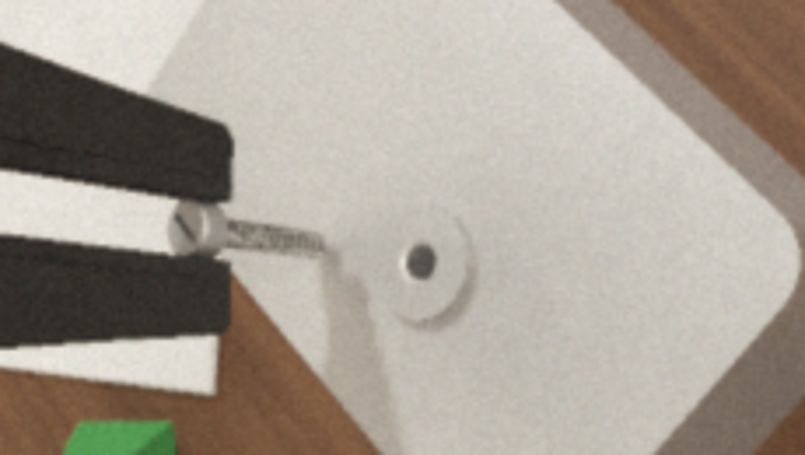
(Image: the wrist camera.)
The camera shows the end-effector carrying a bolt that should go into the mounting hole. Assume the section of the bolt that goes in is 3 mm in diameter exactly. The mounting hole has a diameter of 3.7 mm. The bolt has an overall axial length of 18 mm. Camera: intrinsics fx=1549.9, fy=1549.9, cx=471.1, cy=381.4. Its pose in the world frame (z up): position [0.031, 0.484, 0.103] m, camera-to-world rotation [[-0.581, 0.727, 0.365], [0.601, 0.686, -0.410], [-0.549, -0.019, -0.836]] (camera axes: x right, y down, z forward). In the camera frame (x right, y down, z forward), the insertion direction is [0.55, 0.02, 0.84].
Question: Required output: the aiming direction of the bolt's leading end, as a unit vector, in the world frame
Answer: [-0.05, 0.05, -1.00]

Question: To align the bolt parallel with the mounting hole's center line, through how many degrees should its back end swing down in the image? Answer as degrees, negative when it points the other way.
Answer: -1

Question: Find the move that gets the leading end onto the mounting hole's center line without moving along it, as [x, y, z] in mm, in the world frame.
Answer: [-7.1, 10.9, 0.0]

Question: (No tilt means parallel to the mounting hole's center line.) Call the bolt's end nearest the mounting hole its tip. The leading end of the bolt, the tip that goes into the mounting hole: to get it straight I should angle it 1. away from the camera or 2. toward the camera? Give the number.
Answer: 1

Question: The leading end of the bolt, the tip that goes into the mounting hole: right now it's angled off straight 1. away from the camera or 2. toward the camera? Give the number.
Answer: 2

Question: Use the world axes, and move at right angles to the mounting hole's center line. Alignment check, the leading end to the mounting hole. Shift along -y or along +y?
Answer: +y

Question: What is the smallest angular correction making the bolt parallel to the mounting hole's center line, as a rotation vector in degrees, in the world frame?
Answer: [-3, -3, 0]

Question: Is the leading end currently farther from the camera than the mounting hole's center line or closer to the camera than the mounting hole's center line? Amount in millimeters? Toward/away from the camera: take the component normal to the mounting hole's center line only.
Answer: Farther, 13.1 mm

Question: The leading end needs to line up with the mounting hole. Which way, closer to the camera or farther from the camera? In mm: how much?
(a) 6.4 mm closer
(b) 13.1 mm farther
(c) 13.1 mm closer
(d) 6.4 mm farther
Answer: c

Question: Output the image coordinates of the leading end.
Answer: (316, 244)

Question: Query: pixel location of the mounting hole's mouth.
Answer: (418, 261)

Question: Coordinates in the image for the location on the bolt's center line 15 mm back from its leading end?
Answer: (209, 231)

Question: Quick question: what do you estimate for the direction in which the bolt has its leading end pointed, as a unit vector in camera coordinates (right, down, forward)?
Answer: [0.61, 0.02, 0.79]

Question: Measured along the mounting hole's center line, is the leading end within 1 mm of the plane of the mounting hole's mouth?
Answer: Yes

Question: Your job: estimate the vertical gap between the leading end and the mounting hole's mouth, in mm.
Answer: 0.2 mm

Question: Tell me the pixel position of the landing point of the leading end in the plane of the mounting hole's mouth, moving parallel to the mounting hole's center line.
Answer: (317, 245)

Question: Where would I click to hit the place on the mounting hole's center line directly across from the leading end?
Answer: (416, 261)

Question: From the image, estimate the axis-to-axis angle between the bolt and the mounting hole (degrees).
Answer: 4 deg
